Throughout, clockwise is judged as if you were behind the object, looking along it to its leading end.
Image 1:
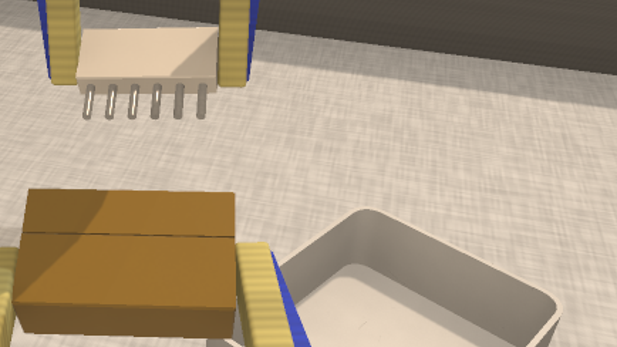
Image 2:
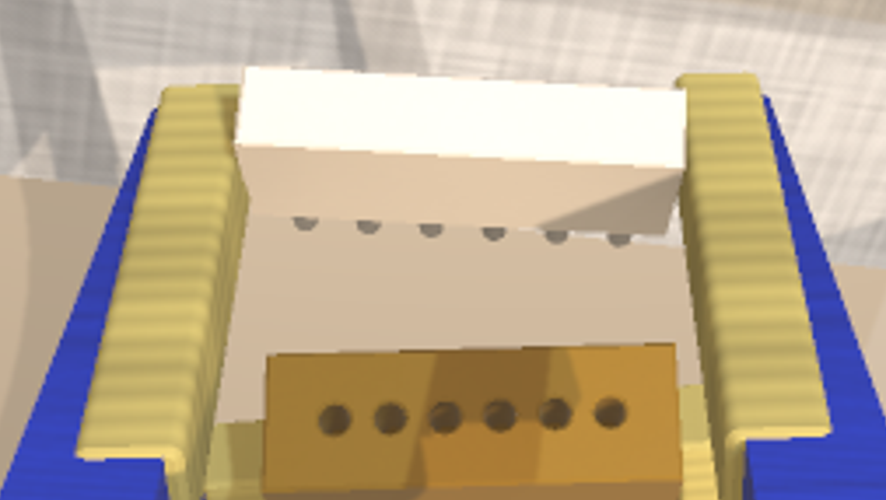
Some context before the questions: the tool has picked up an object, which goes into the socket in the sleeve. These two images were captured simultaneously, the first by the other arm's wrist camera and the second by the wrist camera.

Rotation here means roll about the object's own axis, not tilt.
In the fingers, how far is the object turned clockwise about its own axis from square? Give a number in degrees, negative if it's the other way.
4.1

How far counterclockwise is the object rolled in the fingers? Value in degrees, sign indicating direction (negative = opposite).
-4.1
